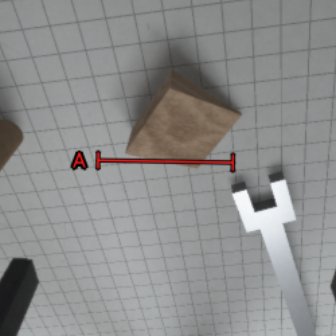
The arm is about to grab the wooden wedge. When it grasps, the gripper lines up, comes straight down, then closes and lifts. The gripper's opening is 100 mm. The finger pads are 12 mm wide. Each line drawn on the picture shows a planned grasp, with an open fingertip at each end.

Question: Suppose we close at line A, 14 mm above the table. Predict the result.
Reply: It slips out of the fingers as they lift.
